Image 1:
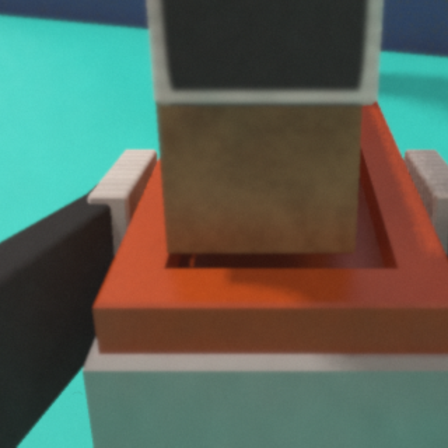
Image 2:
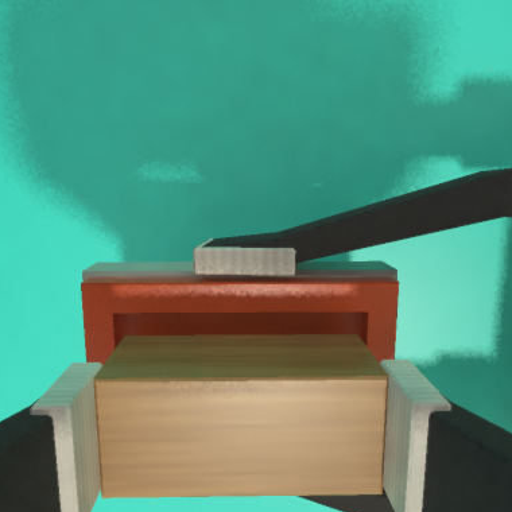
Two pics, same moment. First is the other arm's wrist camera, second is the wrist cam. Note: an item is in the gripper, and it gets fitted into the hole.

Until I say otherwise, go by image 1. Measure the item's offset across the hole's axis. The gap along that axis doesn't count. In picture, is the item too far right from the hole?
No
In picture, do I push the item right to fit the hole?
Yes
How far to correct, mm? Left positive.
-2.5 mm
